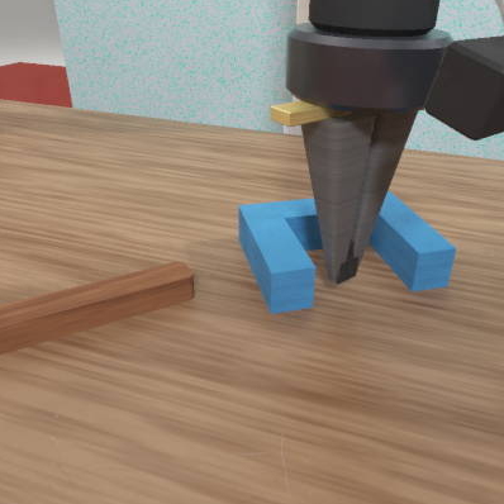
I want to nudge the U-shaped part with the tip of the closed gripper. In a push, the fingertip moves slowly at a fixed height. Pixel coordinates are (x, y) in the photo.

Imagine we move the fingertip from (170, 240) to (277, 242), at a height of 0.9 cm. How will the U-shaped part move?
It slides along with almost no turn.

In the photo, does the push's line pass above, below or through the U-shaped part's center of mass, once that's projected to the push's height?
Through it

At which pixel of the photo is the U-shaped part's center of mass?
(333, 238)

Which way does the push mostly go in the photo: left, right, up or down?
right
